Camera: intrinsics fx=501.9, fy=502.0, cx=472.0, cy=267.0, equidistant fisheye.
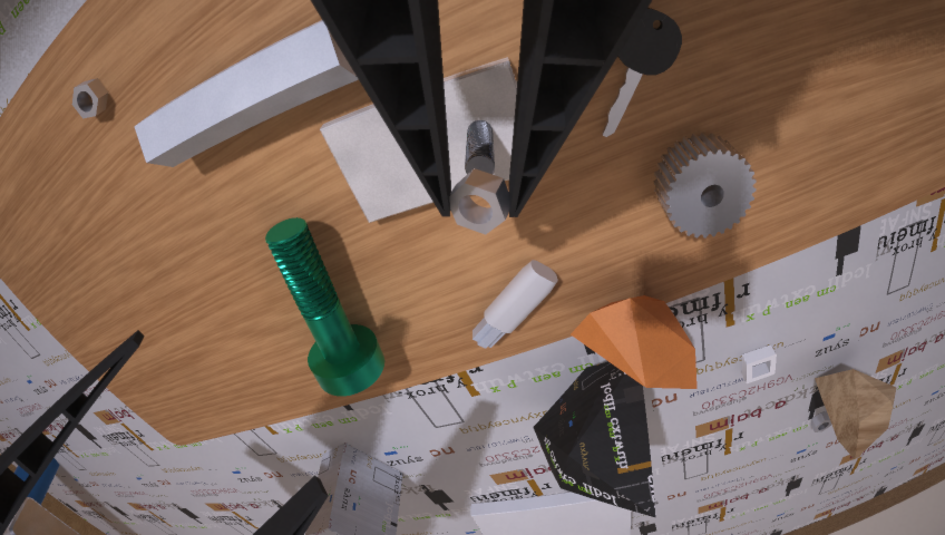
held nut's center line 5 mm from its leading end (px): [479, 202]
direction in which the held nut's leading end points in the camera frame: [0.33, -0.66, 0.68]
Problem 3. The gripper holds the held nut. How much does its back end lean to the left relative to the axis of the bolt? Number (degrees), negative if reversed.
18
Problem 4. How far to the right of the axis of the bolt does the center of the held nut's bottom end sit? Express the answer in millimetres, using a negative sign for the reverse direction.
1.5
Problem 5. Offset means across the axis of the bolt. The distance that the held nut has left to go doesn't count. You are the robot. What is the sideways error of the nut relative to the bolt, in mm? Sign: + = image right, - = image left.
+1.5 mm
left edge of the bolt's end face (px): [465, 168]
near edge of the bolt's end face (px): [479, 155]
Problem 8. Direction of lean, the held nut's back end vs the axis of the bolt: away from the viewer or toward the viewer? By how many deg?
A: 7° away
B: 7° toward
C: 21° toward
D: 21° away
A
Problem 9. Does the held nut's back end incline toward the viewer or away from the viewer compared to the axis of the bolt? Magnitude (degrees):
away, 7°
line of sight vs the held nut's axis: 39°
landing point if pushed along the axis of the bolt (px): [484, 172]
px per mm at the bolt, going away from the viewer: 2.7
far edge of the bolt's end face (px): [479, 181]
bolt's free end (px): [479, 168]
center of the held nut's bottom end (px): [484, 193]
